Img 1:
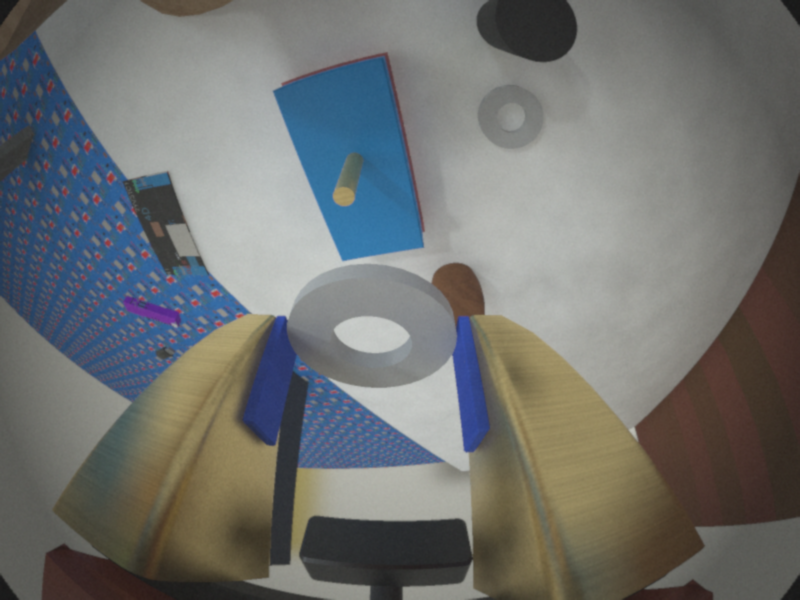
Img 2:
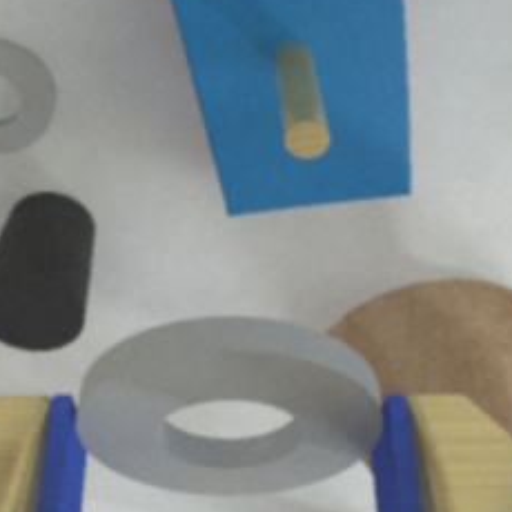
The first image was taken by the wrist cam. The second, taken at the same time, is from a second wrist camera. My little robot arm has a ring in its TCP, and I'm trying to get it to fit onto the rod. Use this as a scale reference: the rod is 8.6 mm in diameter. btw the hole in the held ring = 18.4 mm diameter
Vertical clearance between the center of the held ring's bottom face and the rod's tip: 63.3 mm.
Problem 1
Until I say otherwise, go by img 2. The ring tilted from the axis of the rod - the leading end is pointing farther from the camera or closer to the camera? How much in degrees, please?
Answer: 6° closer
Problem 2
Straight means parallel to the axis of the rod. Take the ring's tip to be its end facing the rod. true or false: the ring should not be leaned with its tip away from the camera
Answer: false
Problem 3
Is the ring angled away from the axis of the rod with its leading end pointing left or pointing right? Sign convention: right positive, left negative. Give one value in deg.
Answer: 0
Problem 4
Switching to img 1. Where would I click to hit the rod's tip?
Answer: [343, 196]
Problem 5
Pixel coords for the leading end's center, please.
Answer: [372, 329]
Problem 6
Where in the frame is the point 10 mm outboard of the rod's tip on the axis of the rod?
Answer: [340, 209]
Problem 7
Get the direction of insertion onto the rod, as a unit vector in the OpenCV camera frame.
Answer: [-0.01, -0.75, 0.66]
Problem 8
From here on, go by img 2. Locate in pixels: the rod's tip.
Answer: [307, 140]
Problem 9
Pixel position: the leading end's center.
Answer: [229, 405]
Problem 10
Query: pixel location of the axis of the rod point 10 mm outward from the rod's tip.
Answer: [311, 168]
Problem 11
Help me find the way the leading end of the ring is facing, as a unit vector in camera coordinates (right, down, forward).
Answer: [0.00, -0.88, 0.48]
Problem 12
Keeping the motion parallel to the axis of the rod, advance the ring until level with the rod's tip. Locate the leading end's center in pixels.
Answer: [230, 138]
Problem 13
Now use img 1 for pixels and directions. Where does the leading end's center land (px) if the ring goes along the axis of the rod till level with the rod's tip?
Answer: [381, 195]
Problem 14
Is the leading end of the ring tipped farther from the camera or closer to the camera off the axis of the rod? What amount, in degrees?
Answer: 5° farther
